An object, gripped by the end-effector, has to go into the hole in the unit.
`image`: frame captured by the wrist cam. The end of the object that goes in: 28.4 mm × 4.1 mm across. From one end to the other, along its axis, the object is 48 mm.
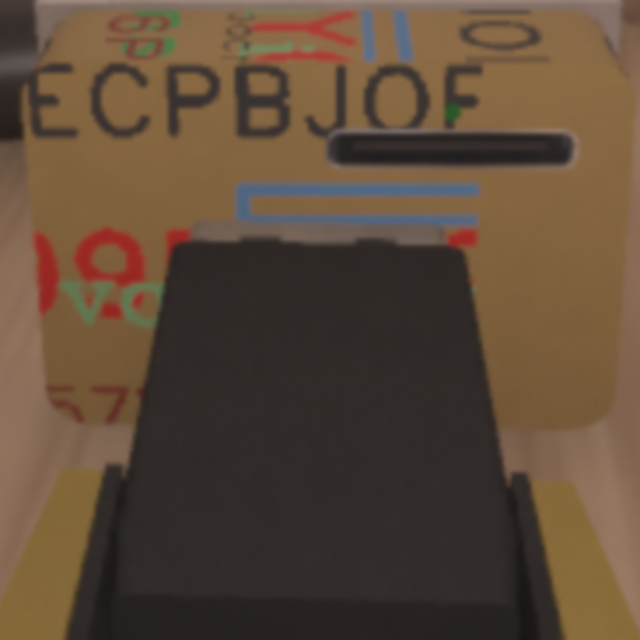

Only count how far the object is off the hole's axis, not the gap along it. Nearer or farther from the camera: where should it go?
nearer

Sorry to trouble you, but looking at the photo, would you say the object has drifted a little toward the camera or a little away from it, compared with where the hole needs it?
away

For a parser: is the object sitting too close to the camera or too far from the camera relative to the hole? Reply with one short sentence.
It is too far from the camera.

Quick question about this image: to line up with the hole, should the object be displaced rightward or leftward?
It should be displaced rightward.
